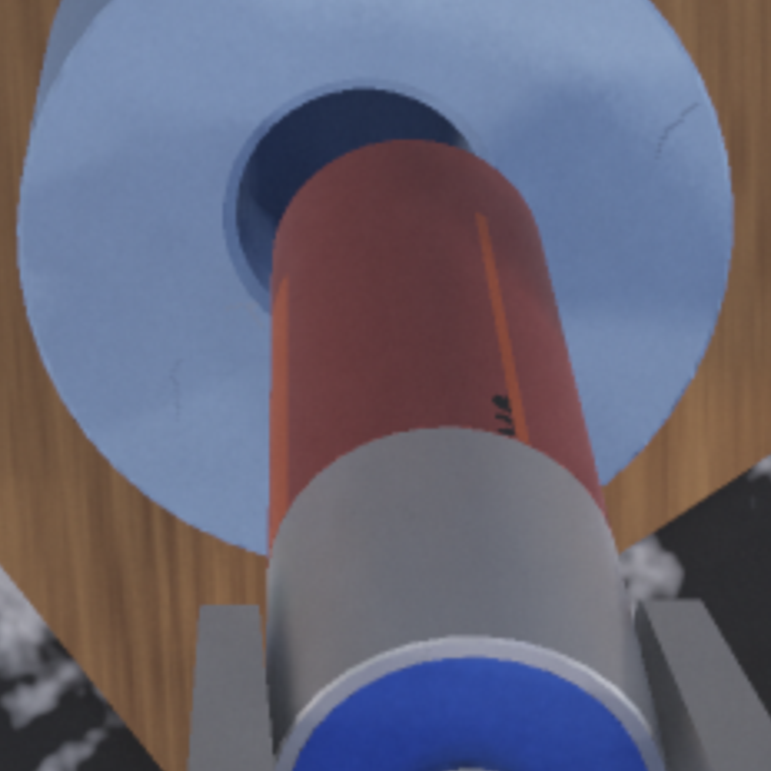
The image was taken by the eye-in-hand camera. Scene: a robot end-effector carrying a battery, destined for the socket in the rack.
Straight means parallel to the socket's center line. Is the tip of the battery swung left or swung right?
It's swung right.

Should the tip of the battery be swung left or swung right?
It should be swung left.

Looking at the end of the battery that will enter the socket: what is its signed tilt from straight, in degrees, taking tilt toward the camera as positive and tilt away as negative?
5°

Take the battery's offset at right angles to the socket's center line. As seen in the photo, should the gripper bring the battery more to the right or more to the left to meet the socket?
It should bring it more to the left.

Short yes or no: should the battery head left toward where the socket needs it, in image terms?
Yes
